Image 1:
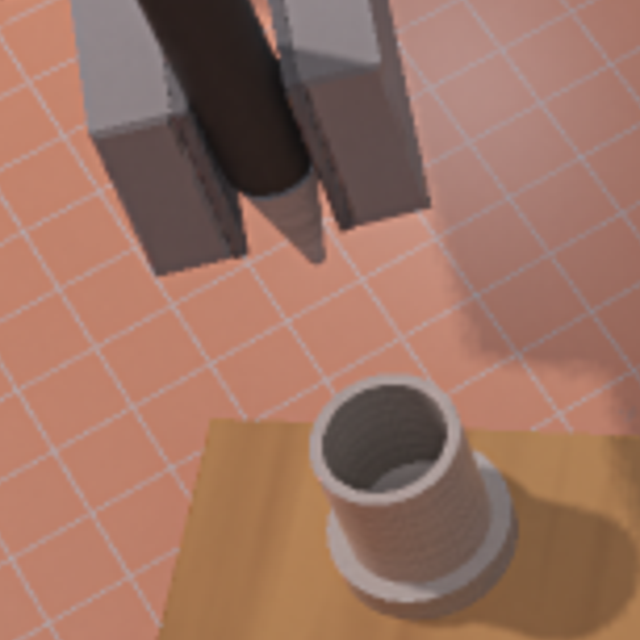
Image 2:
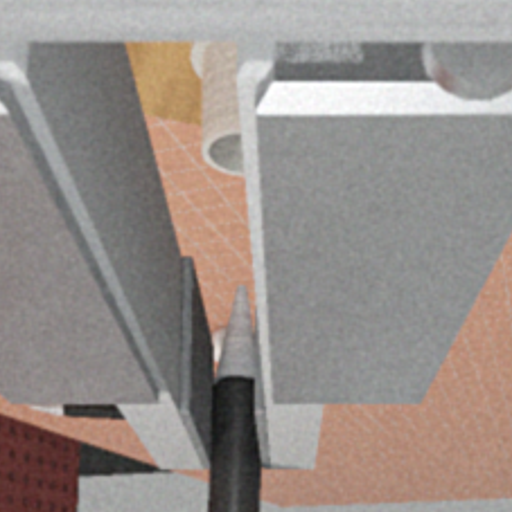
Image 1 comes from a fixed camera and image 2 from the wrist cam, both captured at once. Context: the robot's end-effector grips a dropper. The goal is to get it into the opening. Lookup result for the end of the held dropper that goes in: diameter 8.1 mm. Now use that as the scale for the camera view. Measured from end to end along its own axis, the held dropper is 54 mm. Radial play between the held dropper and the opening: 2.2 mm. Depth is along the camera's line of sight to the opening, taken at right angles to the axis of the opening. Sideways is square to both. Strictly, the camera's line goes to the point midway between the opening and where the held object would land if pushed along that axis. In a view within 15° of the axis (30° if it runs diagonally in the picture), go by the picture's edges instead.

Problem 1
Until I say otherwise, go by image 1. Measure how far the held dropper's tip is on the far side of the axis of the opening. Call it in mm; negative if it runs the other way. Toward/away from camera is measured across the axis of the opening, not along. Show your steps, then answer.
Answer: Image 1: tip at [317, 257], opening at [384, 438]
Image 2: tip at [241, 286], opening at [244, 153]
Let g be the gap along the axis, d the offset away from image 1's camera, and s the offset to the right in image 1
s ≈ 0.8 mm
In image 1 it looks 18.2 mm out along the axis: 0.53 g + 0.85 d = 18.2
In image 2 it looks 20.3 mm out along the axis: 0.86 g - 0.49 d - 0.11 s = 20.3
Solving: g = 26.5 mm, d = 4.9 mm
Answer: 4.9
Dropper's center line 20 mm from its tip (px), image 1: [261, 140]
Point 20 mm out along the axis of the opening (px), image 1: [341, 336]
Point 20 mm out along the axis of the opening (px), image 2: [243, 262]
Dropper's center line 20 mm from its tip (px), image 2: [237, 403]
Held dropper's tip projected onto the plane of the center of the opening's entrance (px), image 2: [242, 137]
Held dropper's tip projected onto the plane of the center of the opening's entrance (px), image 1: [376, 396]
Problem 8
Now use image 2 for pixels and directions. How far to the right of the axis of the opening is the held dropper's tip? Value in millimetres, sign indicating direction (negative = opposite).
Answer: -0.3
